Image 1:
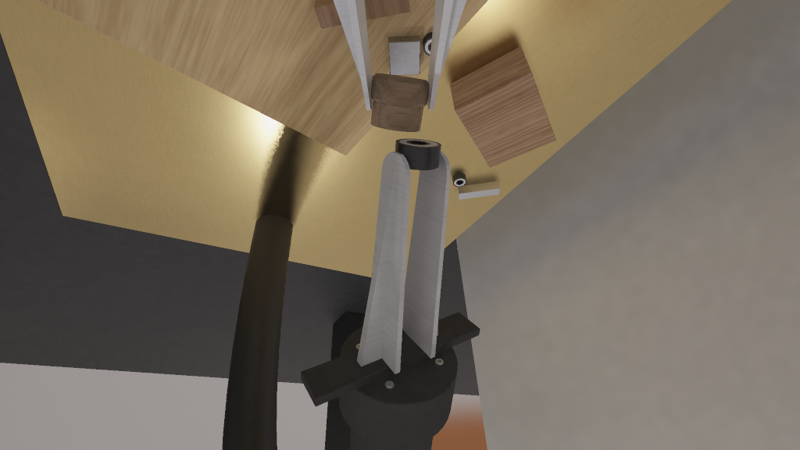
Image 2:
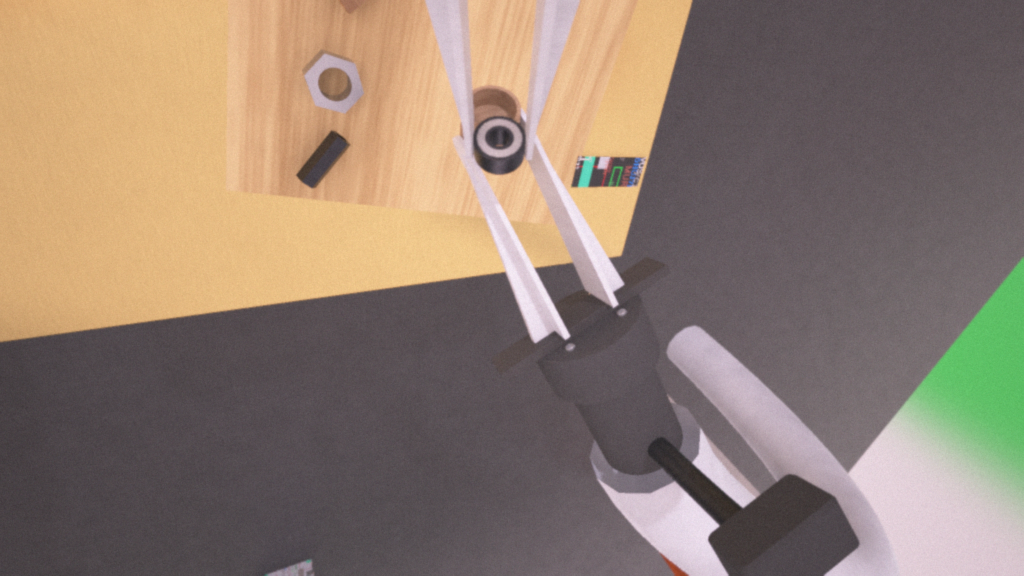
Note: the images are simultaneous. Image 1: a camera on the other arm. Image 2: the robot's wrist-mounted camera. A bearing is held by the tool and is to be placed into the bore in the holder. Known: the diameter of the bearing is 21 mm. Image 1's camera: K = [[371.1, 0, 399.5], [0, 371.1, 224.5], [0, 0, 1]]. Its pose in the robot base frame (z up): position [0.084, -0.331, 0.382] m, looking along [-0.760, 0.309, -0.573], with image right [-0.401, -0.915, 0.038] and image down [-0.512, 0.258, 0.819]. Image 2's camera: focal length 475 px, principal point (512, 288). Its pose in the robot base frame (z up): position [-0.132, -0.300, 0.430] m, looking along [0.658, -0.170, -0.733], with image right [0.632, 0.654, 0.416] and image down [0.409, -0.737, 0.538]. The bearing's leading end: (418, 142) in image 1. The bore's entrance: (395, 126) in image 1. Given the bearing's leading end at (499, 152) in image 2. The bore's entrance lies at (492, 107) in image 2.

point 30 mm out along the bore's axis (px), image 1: (388, 182)
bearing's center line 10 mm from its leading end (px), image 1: (416, 164)
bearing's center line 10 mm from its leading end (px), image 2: (499, 137)
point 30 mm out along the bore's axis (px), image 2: (495, 50)
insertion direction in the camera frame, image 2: [-0.08, 0.37, 0.93]
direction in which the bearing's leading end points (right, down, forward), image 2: [-0.04, 0.32, 0.95]
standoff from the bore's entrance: 2.3 mm
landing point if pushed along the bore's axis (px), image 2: (498, 156)
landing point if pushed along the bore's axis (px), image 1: (419, 137)
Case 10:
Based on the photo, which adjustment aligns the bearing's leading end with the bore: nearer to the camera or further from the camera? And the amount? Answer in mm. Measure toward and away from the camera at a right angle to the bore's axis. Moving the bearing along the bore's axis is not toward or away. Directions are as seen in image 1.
22.5 mm further
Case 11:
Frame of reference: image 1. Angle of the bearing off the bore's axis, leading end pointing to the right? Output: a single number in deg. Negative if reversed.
-3
